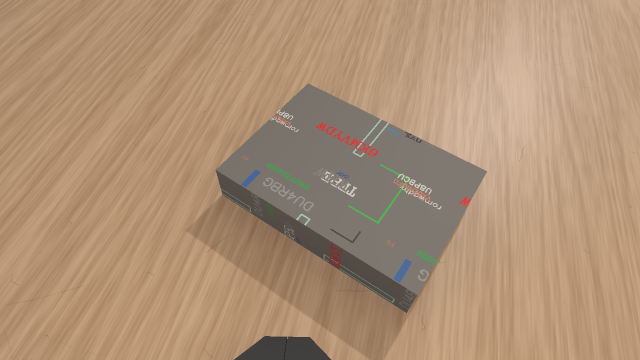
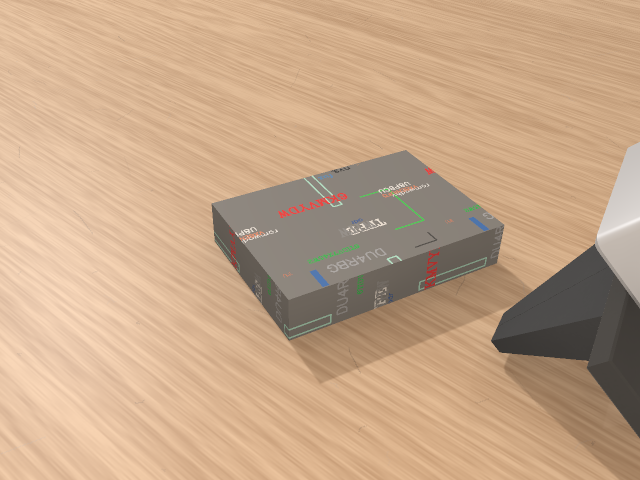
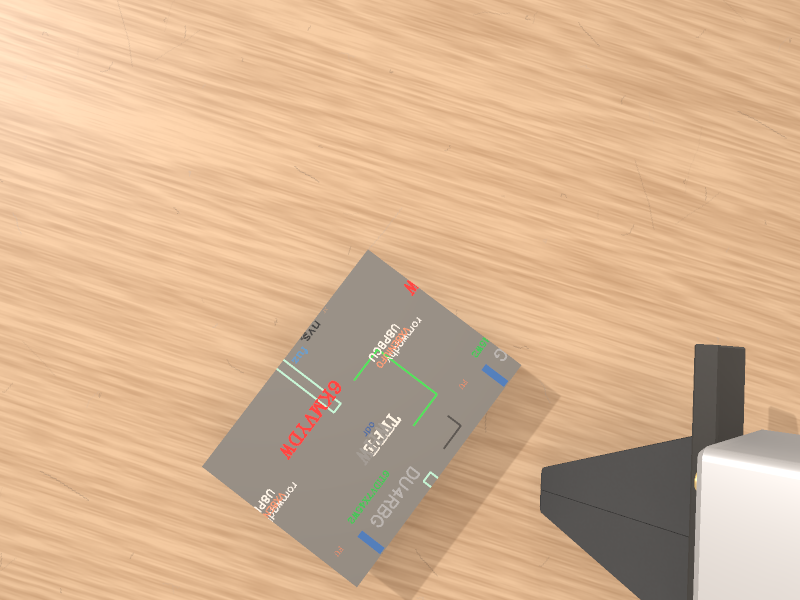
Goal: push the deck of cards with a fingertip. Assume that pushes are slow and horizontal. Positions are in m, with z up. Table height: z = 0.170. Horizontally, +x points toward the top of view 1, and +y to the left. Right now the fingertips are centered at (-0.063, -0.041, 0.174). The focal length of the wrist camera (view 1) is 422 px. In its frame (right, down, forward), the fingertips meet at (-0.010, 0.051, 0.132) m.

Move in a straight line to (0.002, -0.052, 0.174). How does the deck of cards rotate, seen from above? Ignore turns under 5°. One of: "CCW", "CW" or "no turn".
CW

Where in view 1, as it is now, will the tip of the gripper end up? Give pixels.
(321, 177)

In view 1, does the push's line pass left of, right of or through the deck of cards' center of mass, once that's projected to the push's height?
Left of it

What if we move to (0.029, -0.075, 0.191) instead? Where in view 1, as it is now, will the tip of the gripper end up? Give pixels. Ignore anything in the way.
(379, 101)
